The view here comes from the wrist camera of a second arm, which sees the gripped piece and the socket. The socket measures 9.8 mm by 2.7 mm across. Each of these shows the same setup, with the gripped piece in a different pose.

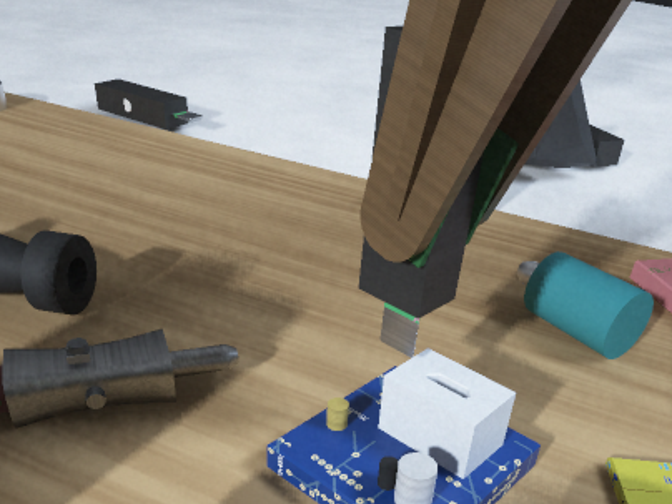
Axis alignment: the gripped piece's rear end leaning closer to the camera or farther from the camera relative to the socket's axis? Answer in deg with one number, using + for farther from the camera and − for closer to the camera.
0.3
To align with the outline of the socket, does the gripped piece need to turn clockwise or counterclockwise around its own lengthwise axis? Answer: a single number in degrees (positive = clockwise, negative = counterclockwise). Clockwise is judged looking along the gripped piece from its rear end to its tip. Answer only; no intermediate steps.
0.0
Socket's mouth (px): (449, 384)

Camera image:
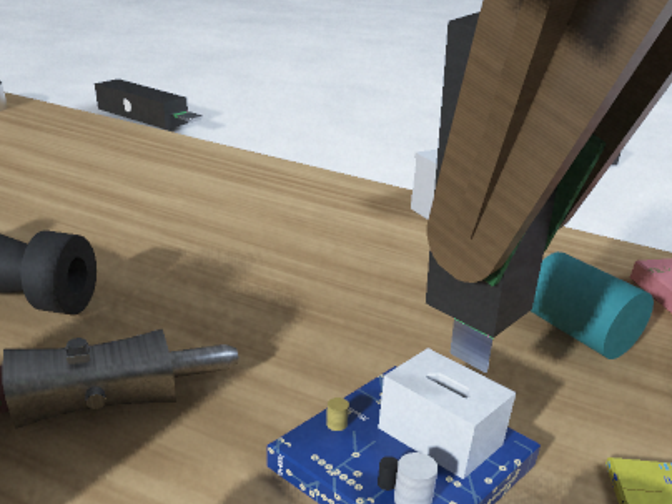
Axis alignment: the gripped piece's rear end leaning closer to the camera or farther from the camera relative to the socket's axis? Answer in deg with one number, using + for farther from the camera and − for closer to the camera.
-5.6
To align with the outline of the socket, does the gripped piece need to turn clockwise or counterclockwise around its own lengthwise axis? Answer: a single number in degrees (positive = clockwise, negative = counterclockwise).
-2.1
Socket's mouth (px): (449, 384)

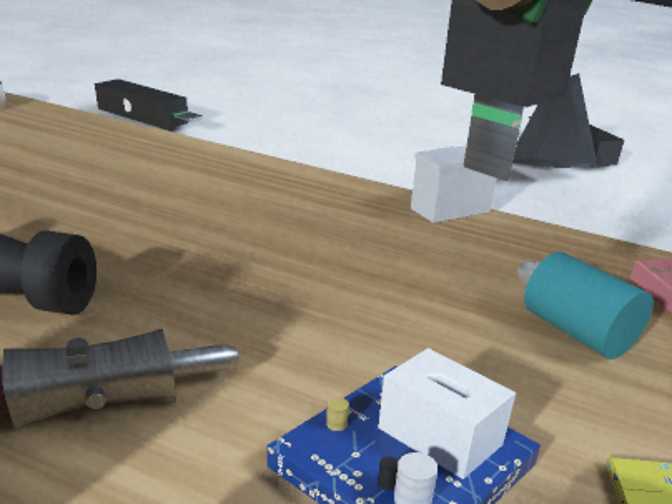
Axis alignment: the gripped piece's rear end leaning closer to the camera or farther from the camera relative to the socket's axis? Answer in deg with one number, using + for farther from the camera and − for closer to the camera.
0.0
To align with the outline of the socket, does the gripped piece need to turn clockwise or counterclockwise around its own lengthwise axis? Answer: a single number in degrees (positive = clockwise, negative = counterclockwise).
0.0
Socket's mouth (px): (449, 384)

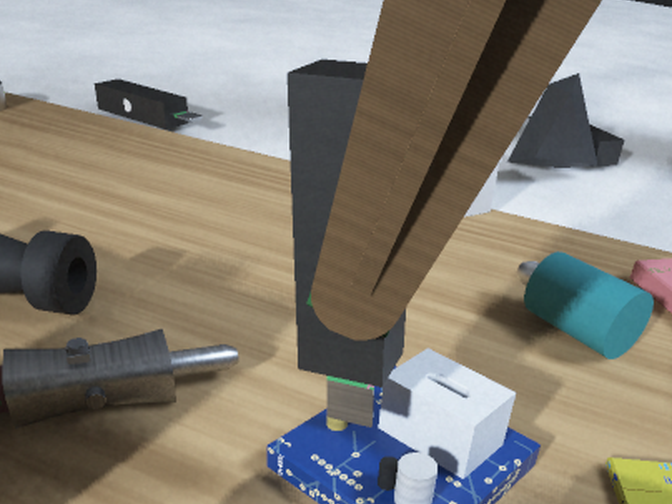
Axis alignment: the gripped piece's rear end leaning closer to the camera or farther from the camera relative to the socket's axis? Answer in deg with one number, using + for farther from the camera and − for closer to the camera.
1.9
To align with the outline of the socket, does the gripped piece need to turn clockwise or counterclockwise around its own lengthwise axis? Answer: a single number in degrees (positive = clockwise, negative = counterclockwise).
21.2
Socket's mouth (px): (449, 384)

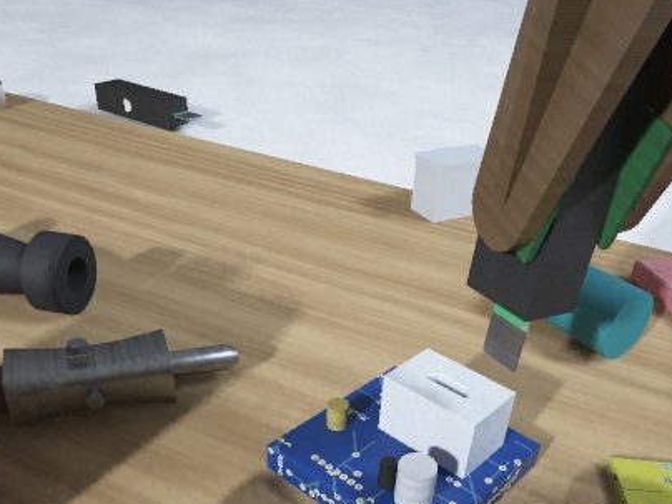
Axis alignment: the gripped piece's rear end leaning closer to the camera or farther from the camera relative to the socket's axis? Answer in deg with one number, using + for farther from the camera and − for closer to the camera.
4.8
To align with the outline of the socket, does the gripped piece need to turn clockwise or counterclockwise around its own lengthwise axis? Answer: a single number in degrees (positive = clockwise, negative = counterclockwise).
-15.9
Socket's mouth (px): (449, 384)

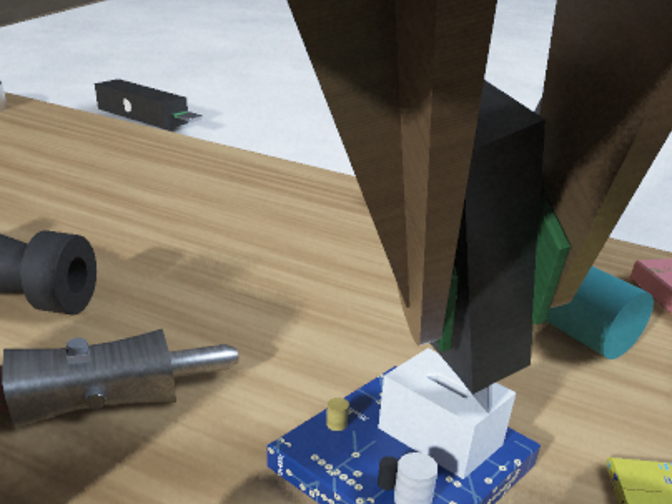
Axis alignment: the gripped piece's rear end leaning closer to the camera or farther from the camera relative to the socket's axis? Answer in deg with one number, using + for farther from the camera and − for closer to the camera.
-16.2
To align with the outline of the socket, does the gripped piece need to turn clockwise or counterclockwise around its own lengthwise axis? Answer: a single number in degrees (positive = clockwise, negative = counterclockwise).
-22.4
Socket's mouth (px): (449, 384)

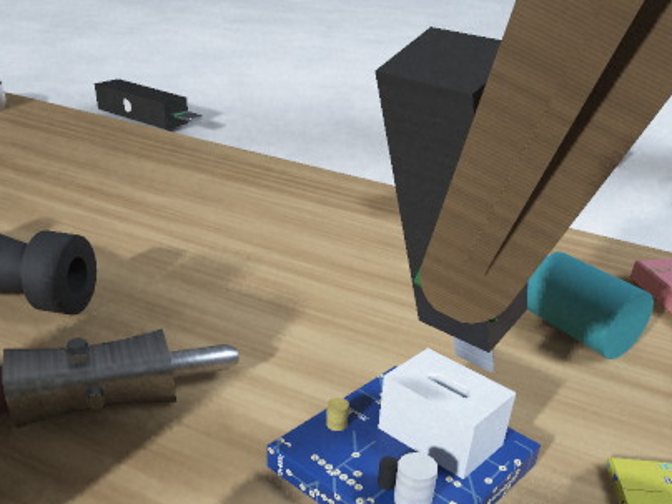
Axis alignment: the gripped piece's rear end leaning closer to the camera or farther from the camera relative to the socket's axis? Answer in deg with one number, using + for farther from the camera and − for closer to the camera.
-18.0
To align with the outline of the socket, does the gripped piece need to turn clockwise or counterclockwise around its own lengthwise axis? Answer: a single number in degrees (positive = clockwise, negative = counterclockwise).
0.2
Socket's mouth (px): (449, 384)

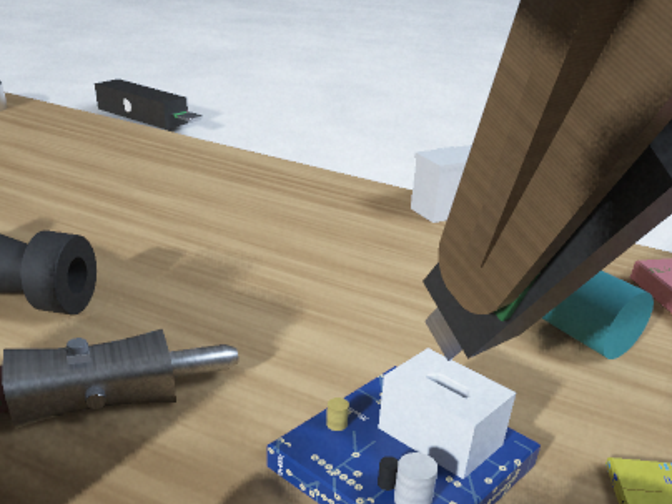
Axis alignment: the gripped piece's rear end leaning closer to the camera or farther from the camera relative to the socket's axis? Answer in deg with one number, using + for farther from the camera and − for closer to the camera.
-28.0
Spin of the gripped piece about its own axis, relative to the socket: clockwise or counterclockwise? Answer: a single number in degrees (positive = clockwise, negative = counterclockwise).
11.9
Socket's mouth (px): (449, 384)
